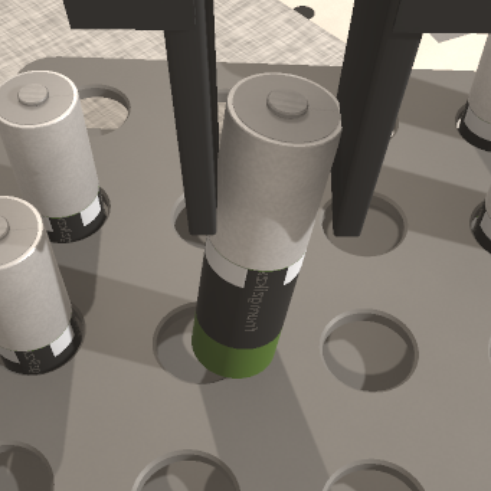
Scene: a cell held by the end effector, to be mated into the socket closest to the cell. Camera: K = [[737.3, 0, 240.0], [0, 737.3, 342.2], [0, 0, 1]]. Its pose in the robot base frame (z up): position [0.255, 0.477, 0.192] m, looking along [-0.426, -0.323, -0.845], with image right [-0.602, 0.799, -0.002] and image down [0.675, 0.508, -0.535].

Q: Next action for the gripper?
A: Tilt the cell's upper end 8 deg to the left and 4 deg nearer to the camera, pivoting on its tip. Shift the cell 7.9 mm to the left and 2.5 mm further from the camera. Then guide it straight in.
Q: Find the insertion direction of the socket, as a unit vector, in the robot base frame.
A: [0.00, 0.00, -1.00]
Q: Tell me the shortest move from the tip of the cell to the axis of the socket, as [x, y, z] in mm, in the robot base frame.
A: [3.3, -7.6, 0.0]
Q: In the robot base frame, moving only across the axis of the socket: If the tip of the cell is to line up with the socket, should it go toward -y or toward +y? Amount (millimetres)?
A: -y, 7.6 mm
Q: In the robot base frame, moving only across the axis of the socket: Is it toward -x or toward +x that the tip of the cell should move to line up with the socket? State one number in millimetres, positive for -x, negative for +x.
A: -3.3
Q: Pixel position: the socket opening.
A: [201, 341]
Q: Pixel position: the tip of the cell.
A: [233, 344]
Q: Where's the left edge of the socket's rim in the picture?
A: [155, 343]
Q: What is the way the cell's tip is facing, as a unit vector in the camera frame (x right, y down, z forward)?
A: [-0.14, 0.59, 0.79]
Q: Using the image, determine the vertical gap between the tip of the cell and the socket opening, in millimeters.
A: 1.7 mm
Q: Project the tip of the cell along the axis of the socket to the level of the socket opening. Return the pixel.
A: [233, 347]
